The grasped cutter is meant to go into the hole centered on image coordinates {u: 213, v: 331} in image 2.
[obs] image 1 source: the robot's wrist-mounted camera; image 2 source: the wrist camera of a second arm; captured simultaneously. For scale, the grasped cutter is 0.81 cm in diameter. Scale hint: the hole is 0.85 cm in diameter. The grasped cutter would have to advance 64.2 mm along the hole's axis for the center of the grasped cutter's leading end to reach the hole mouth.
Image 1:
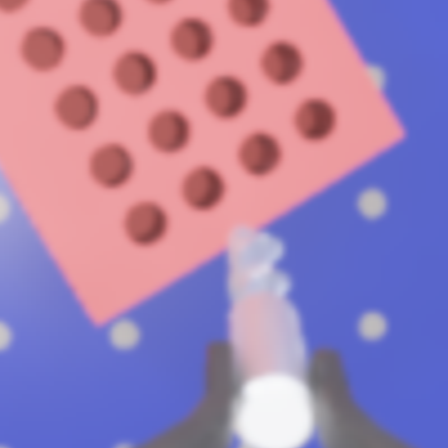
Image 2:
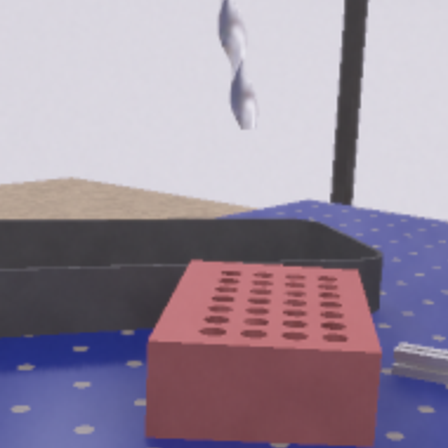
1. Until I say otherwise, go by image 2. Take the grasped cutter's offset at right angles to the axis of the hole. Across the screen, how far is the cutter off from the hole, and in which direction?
7.5 mm to the right
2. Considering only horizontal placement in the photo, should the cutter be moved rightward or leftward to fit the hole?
It should be moved leftward.
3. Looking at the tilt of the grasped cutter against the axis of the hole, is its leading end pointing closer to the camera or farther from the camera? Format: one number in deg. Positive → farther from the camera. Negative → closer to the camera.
1
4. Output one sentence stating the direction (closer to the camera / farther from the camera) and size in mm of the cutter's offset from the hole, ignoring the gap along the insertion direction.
The cutter is 3.4 mm closer to the camera.
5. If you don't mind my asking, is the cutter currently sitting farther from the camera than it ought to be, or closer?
closer
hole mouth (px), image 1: (146, 223)
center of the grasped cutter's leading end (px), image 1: (254, 244)
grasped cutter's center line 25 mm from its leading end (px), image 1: (259, 285)
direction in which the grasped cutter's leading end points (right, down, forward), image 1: [-0.01, -0.02, 1.00]
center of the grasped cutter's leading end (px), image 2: (248, 128)
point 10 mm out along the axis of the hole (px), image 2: (214, 300)
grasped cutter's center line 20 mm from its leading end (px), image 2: (236, 60)
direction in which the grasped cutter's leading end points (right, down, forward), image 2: [0.13, 0.96, 0.23]
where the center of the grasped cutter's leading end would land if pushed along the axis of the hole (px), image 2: (237, 335)
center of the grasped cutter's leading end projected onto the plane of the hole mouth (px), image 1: (188, 215)
